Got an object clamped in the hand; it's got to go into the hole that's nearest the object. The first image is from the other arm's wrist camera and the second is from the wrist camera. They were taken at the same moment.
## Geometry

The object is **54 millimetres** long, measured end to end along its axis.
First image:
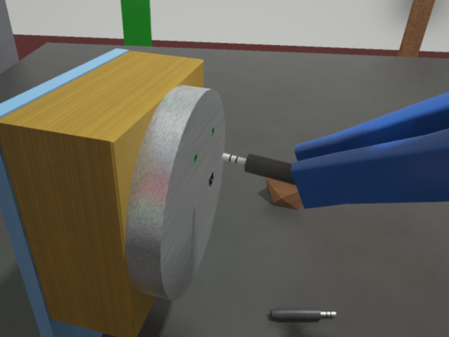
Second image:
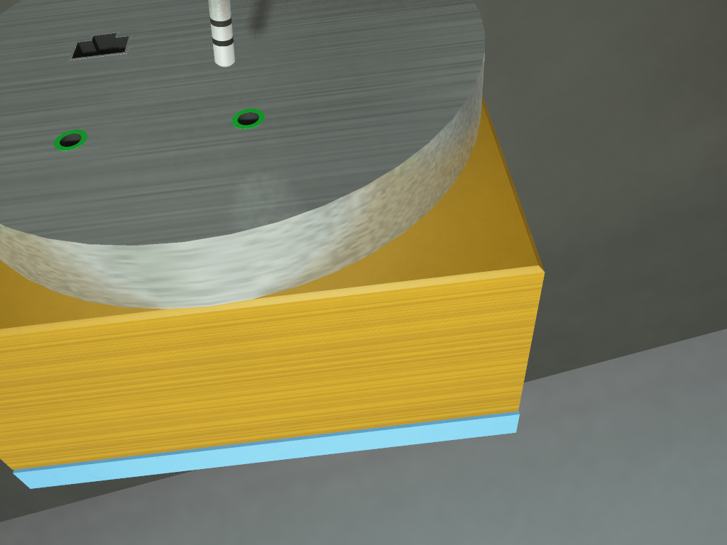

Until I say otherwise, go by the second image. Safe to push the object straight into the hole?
Not yet. Swing the object's tail end 8.4 degrees left, pivoting on its tip. Shift the object 2 mm right and 3 mm away from the camera. Then push it straight in.
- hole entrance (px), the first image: (195, 158)
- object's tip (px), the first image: (222, 156)
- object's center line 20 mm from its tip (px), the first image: (258, 165)
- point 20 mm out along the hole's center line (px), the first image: (231, 164)
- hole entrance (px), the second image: (248, 118)
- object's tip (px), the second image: (225, 63)
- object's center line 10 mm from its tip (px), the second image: (219, 8)
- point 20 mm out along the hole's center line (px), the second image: (224, 23)
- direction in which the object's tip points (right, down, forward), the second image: [-0.06, 0.67, 0.74]
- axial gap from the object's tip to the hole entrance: 15 mm
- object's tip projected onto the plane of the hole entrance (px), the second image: (243, 130)
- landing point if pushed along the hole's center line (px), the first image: (196, 151)
